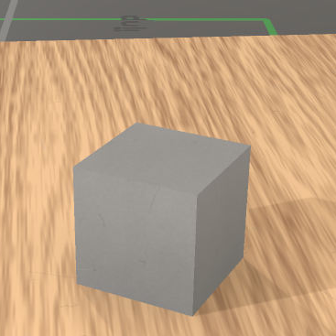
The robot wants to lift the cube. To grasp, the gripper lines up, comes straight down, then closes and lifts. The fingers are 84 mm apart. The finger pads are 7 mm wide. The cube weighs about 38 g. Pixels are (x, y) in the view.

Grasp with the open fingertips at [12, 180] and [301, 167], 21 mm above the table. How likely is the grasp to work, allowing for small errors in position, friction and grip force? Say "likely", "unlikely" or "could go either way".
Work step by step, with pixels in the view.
Way in: clear.
The fingers overlap it by 14 mm from their tips.
They only catch its edge, so the first finger pushes it aside.
Answer: unlikely
